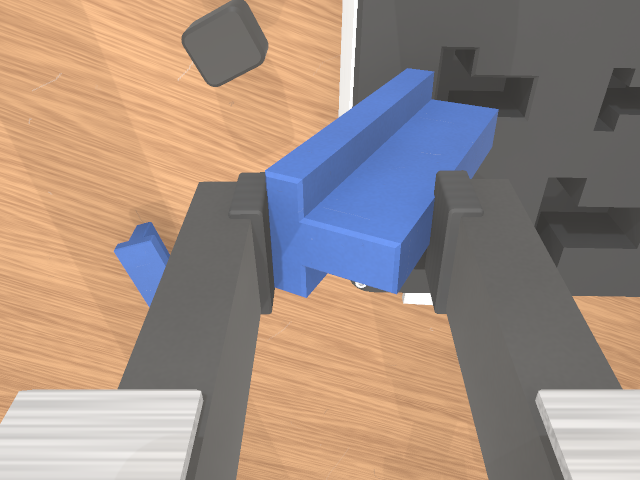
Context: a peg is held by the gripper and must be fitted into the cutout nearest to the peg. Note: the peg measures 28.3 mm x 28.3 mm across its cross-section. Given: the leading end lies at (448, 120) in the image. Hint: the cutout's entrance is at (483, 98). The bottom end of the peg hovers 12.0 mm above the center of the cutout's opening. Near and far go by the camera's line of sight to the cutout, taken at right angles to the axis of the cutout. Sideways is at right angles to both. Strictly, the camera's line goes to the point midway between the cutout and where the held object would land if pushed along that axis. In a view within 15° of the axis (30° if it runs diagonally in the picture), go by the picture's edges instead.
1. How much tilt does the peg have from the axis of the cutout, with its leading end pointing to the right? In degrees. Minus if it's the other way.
+21

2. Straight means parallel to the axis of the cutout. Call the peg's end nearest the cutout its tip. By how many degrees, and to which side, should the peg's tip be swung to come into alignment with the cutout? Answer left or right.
21 degrees, left

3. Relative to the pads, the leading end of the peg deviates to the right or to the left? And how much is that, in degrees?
Right, 27°

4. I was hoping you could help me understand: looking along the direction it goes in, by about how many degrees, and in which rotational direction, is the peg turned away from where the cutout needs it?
2° counterclockwise

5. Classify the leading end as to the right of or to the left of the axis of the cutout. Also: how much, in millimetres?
Left, 12 mm
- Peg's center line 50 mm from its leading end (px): (386, 188)

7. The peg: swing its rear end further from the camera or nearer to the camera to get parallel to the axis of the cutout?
Further
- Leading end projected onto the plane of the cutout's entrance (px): (441, 105)
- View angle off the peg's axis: 24°
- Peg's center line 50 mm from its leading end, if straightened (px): (490, 204)
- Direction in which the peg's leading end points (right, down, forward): [0.47, -0.49, 0.74]
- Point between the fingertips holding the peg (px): (351, 223)
